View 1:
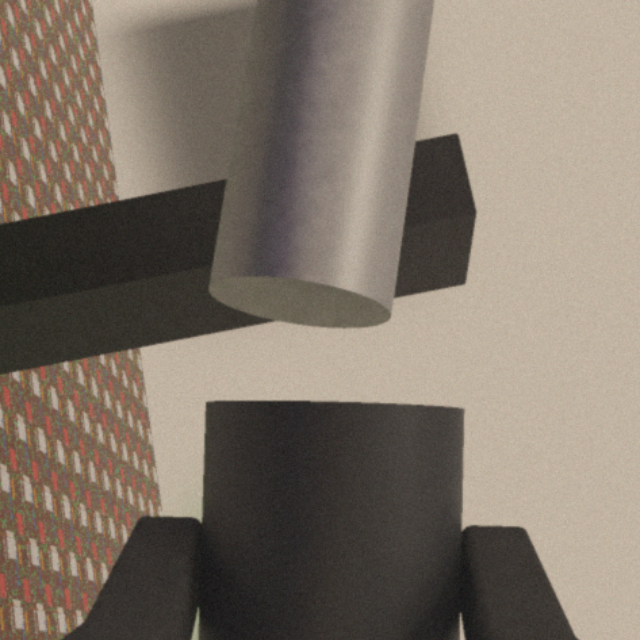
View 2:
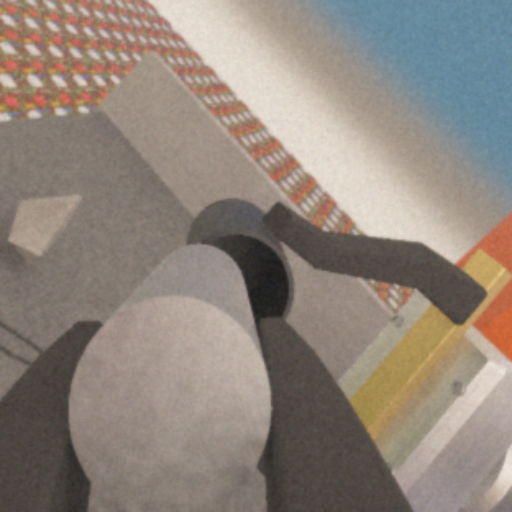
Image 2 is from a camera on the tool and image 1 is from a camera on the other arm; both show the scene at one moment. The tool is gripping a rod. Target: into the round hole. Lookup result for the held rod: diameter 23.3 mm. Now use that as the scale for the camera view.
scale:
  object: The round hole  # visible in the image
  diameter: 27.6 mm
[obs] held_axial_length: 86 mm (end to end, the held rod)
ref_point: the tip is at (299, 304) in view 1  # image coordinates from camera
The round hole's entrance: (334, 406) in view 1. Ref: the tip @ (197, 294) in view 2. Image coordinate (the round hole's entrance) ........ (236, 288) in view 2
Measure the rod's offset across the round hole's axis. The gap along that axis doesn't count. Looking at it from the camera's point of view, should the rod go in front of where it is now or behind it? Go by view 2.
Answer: behind

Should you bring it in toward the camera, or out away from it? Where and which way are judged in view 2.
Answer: Out away from it

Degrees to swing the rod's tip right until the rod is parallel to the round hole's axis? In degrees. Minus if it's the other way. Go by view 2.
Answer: 0
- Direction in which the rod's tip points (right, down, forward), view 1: [-0.14, 0.98, -0.16]
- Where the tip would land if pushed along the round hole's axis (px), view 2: (199, 278)
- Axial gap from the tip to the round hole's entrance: 13 mm
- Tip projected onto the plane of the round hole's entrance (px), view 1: (297, 407)
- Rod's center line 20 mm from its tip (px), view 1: (322, 156)

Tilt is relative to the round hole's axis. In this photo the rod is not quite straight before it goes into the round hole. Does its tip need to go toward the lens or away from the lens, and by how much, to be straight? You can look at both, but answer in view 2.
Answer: Toward the lens, 10°

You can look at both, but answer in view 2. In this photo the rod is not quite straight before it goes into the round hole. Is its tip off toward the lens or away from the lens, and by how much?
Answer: Away from the lens, 10°
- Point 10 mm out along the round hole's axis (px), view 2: (237, 301)
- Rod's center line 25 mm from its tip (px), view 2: (193, 312)

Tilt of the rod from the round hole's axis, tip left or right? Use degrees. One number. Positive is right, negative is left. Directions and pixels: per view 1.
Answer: -7

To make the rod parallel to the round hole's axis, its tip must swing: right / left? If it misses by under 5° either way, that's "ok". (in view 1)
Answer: Right

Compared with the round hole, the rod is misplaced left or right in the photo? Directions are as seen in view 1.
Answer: Left

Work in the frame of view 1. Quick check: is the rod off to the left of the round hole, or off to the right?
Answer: It's off to the left.
